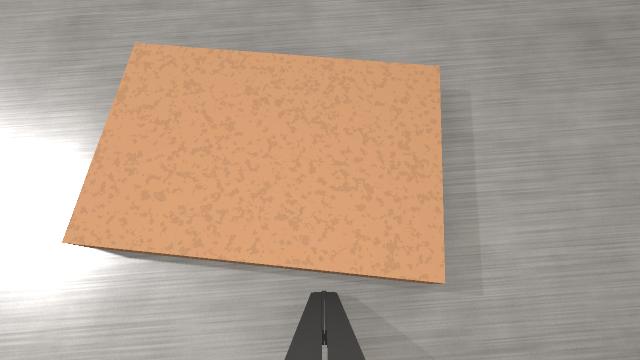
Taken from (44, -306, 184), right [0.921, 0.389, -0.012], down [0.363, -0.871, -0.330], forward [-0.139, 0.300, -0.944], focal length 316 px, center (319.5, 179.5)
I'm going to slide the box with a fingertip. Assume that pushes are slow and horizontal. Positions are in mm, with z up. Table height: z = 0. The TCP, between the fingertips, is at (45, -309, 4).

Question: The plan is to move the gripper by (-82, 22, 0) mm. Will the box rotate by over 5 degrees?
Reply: Yes

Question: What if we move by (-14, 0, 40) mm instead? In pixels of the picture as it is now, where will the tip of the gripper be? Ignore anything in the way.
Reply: (293, 286)
